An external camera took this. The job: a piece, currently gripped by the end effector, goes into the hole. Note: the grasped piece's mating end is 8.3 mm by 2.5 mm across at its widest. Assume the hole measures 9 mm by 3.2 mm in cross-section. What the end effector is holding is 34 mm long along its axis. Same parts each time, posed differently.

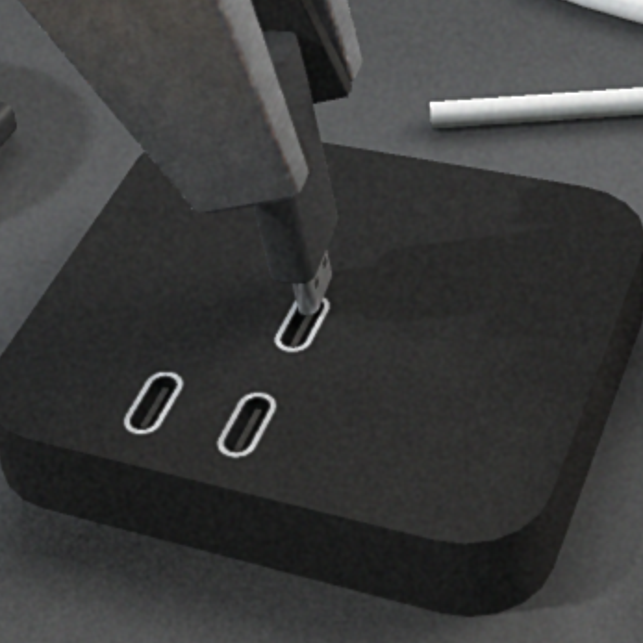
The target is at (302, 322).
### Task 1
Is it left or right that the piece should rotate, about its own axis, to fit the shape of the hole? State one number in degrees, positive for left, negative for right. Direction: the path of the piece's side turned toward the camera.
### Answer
5
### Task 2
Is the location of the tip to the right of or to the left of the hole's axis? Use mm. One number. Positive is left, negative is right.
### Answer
-2.0
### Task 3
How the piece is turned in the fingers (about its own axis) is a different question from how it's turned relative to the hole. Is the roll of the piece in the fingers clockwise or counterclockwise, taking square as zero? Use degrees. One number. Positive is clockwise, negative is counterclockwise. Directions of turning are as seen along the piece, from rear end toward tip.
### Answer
0
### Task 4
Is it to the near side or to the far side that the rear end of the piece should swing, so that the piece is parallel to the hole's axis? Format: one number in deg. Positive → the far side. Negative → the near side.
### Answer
-1
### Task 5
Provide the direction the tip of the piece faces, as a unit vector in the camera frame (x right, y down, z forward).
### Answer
[0.22, 0.83, 0.52]

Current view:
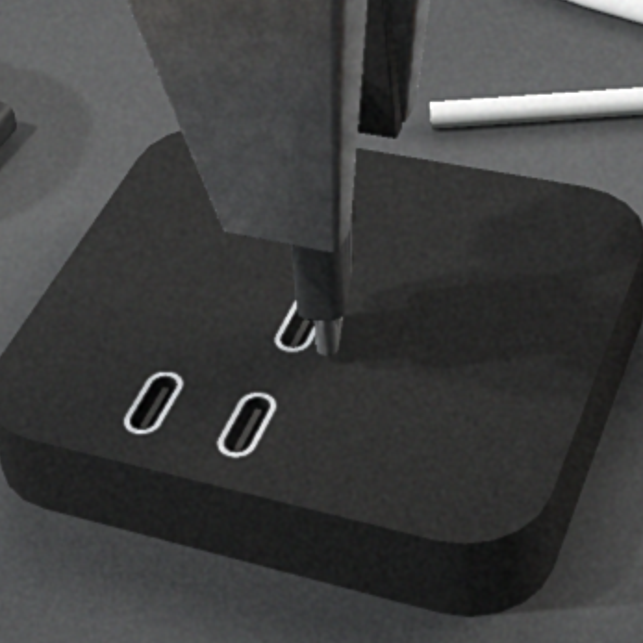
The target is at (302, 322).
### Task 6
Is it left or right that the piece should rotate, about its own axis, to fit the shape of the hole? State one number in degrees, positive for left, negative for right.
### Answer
15
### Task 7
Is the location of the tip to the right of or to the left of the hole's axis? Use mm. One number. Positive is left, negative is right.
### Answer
-3.1
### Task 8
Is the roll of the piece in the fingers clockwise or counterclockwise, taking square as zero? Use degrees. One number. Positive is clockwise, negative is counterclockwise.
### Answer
-15
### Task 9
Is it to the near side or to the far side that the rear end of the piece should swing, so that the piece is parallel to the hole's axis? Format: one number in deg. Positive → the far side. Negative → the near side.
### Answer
-3
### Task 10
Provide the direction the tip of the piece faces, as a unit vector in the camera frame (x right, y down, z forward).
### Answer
[0.11, 0.86, 0.50]

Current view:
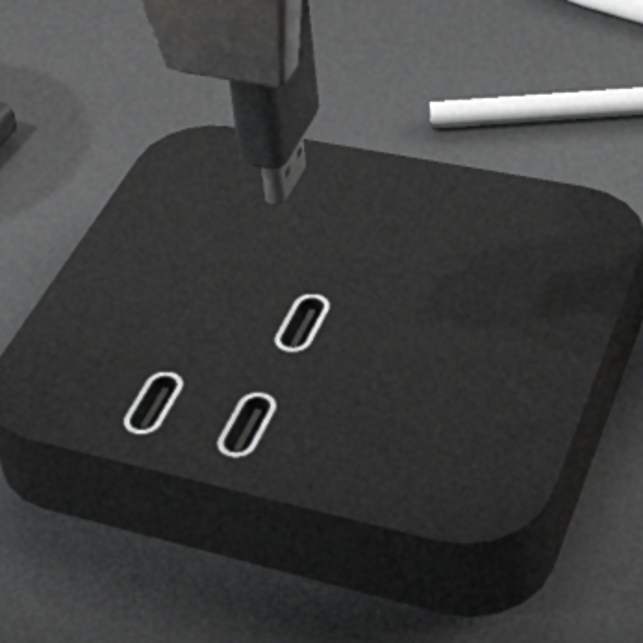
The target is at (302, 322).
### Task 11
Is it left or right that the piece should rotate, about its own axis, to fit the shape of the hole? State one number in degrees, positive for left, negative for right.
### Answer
0
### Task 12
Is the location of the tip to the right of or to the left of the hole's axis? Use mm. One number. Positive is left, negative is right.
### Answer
0.0
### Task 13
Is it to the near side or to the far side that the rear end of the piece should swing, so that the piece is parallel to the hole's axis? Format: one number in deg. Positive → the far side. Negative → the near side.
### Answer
0
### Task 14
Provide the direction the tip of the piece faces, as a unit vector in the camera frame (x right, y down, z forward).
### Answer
[0.13, 0.83, 0.54]

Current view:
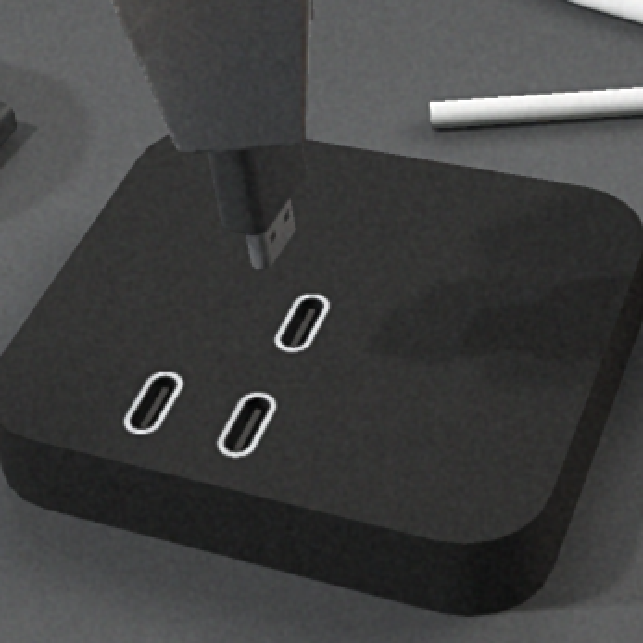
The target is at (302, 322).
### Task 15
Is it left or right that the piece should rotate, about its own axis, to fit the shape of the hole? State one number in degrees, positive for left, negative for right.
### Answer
-4
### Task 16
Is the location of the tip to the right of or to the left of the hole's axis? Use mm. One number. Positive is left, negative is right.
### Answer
2.2
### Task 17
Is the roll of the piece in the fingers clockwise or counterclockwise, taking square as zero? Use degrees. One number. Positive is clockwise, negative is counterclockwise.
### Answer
22
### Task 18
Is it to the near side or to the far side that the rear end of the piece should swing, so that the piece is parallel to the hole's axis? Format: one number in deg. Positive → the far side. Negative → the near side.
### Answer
-1
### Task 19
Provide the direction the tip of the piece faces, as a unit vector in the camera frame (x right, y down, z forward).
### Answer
[0.17, 0.83, 0.53]

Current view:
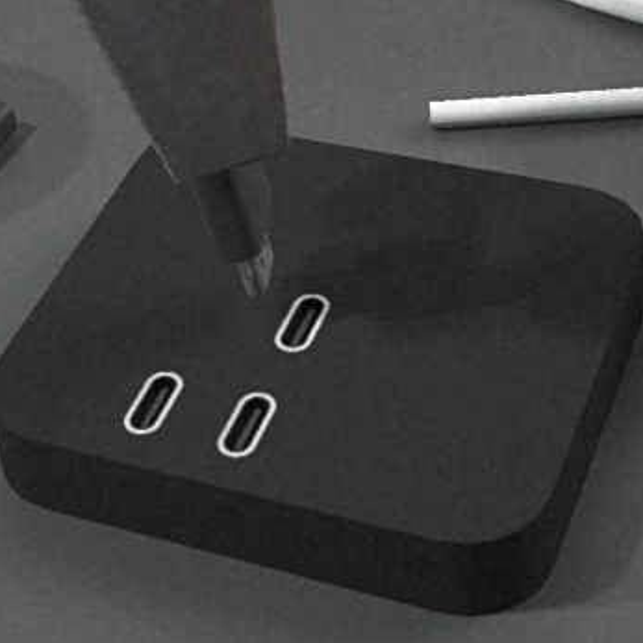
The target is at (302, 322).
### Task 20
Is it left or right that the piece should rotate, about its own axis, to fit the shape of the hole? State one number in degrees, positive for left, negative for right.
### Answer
15
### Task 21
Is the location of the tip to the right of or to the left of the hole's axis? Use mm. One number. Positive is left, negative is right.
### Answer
4.2
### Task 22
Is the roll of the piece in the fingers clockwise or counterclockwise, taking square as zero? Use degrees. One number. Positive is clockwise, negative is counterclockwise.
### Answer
19
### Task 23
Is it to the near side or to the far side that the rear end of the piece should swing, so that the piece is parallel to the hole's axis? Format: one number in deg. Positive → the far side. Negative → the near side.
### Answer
-5
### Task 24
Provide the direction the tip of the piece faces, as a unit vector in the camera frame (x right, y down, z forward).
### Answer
[0.28, 0.84, 0.45]

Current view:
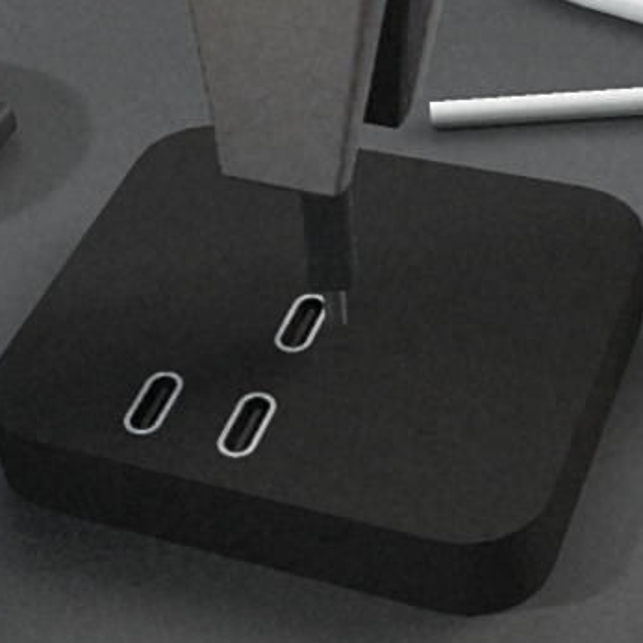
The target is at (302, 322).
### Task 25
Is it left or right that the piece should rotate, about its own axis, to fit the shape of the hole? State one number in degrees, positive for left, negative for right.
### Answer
24
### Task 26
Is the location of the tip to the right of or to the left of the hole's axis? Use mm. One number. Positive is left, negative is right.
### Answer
-4.0
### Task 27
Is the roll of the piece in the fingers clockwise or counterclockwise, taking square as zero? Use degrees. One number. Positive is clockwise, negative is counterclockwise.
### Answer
-24
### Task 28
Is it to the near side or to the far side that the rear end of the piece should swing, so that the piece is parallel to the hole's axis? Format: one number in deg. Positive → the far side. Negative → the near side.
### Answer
-3
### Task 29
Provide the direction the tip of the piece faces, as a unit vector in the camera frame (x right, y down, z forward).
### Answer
[0.11, 0.86, 0.50]

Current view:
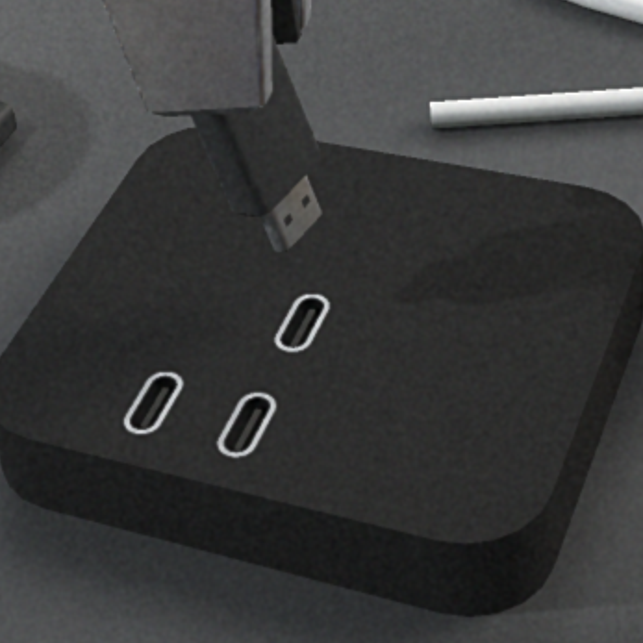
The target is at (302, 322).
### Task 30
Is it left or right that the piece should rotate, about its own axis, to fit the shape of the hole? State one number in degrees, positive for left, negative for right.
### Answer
-14
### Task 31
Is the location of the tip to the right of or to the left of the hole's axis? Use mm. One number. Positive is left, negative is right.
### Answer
-0.8
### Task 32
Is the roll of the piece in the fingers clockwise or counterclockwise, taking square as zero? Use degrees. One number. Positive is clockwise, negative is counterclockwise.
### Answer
28
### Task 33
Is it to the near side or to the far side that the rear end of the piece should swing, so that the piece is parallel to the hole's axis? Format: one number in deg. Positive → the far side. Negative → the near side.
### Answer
-8
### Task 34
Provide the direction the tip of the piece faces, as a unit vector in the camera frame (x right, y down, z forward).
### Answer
[0.37, 0.84, 0.40]

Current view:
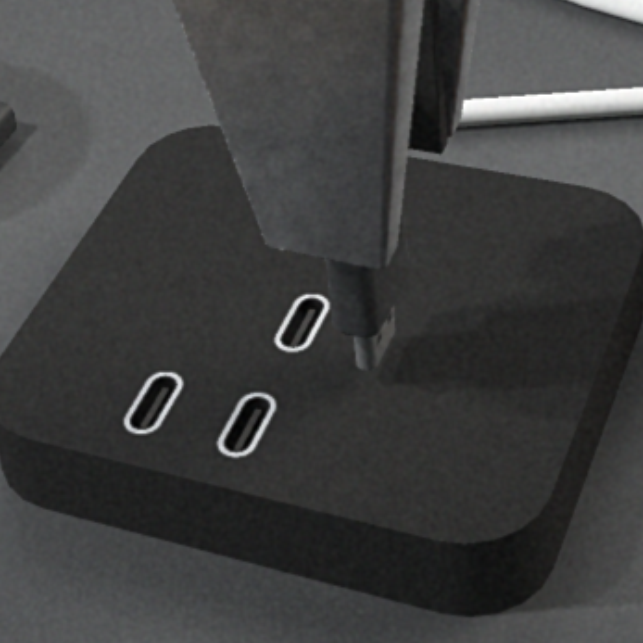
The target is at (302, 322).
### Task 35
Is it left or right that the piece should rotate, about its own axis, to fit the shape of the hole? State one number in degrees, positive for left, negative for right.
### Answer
0
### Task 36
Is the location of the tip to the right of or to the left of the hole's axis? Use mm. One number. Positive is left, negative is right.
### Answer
-8.2
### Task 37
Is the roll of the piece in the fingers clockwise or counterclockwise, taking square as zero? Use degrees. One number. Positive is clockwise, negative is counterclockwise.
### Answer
0
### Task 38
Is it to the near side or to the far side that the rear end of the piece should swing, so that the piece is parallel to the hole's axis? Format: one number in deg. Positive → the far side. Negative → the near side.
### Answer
-2
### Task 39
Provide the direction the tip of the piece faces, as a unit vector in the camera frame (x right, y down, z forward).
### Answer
[0.13, 0.85, 0.52]
